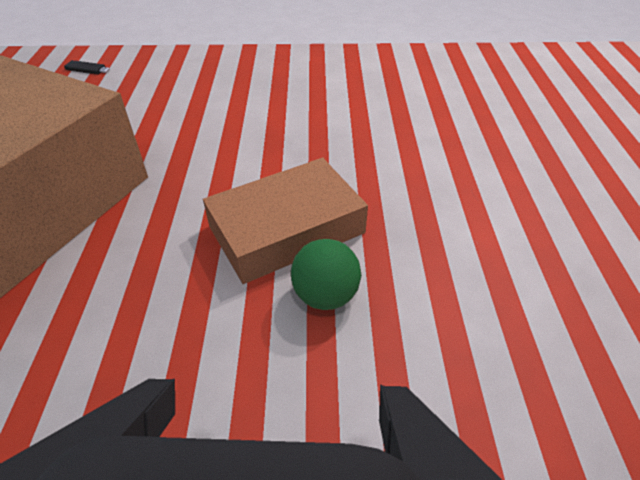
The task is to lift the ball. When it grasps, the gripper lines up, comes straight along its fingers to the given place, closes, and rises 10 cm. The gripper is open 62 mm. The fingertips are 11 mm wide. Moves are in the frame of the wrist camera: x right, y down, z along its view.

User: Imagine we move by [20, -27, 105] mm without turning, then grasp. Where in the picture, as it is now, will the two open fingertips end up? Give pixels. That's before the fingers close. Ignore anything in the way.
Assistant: [273, 280] and [391, 283]

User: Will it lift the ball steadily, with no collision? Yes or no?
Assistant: No
